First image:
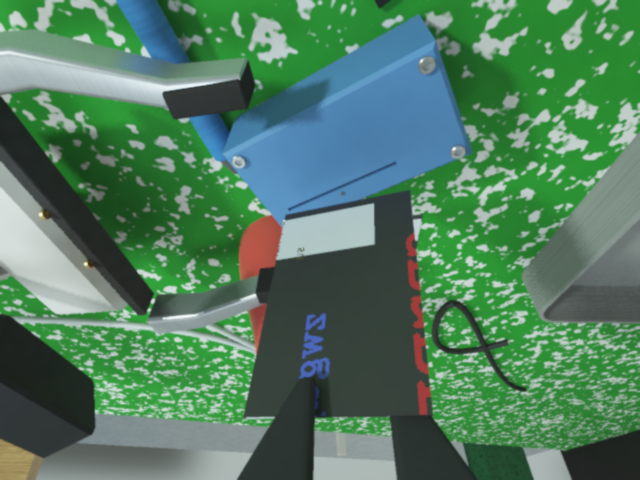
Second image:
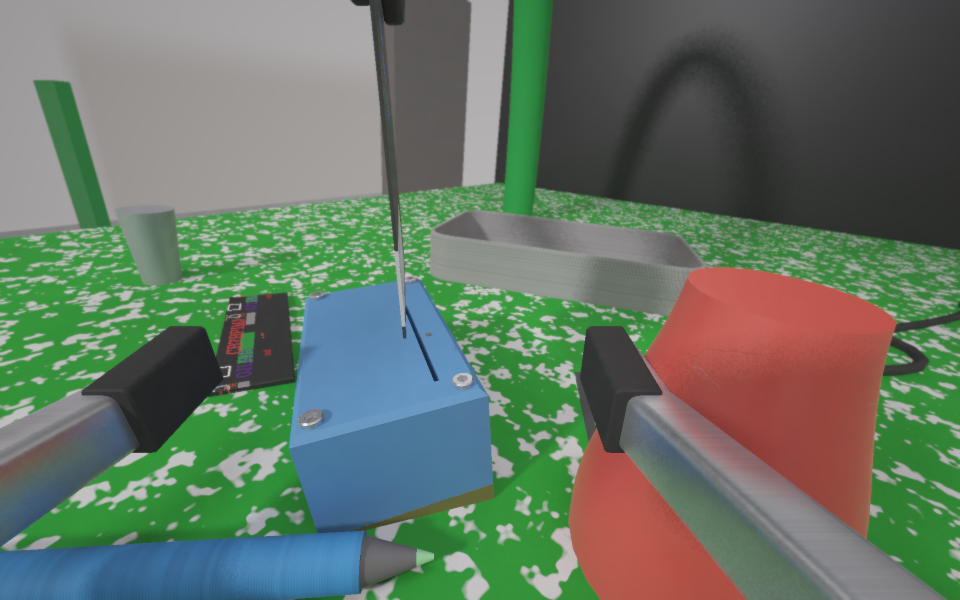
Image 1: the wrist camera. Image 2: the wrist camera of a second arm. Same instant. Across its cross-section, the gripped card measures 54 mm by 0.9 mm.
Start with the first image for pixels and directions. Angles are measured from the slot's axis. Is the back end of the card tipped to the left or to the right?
left

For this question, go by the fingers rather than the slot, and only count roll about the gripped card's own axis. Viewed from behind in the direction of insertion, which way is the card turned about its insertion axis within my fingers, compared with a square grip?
Anticlockwise

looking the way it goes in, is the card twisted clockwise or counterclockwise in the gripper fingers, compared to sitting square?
counterclockwise

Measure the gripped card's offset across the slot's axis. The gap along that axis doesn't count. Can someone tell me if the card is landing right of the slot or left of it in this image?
It's landing right of it.

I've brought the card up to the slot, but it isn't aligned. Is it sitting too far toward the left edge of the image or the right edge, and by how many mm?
The right edge, 2.0 mm

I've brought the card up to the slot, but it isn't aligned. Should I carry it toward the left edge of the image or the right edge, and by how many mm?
The left edge, 2.0 mm

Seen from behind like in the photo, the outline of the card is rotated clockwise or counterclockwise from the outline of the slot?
clockwise

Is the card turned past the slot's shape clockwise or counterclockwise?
clockwise

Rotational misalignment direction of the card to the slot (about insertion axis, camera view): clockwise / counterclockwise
clockwise

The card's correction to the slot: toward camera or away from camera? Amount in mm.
Away from camera, 3.4 mm.

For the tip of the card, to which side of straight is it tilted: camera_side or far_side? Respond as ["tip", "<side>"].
["tip", "camera_side"]

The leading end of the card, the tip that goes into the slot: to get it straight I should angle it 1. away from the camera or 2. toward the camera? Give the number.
1
